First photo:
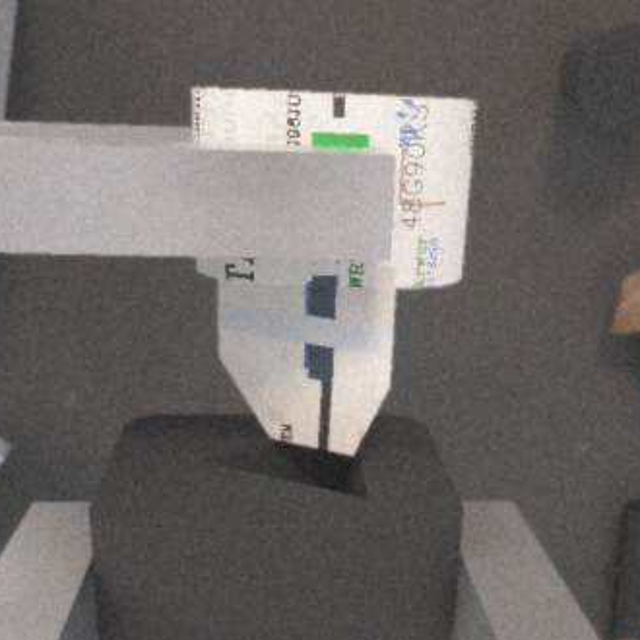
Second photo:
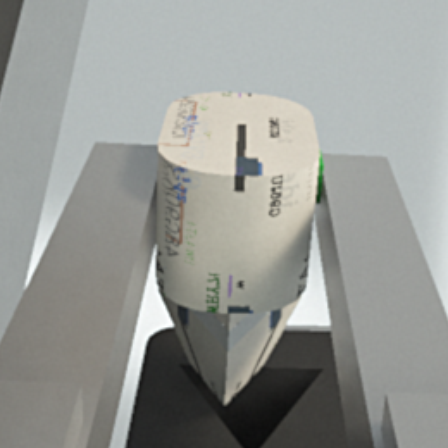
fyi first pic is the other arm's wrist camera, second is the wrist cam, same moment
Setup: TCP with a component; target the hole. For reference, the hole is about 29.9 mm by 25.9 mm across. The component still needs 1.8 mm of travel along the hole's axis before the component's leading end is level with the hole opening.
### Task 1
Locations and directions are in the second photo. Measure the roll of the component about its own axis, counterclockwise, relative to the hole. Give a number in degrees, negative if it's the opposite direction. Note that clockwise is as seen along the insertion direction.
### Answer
0

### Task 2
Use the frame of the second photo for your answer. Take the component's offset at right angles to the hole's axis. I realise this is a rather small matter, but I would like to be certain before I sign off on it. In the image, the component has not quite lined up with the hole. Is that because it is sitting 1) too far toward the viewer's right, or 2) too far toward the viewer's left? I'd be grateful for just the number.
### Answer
2

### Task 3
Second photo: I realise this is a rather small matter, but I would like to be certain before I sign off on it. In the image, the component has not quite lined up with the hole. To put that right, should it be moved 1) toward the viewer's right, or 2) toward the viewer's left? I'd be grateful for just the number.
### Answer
1

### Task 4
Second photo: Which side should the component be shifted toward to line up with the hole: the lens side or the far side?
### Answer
the lens side

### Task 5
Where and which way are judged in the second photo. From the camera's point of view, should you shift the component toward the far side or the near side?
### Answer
The near side
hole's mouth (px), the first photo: [306, 460]
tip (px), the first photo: [323, 438]
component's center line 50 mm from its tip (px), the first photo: [334, 113]
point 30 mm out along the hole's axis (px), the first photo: [309, 272]
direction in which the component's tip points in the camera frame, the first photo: [-0.04, 0.92, 0.38]
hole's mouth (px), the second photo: [251, 394]
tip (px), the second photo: [225, 376]
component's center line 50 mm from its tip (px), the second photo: [239, 142]
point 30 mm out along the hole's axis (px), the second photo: [260, 261]
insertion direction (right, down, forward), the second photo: [-0.07, 0.93, 0.35]
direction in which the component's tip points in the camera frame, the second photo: [-0.08, 0.94, 0.34]
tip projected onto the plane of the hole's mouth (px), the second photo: [225, 384]
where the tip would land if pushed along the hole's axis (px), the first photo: [322, 448]

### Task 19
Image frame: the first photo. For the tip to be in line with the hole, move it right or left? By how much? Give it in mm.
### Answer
left, 2.7 mm

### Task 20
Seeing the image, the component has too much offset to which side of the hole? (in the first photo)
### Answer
The right
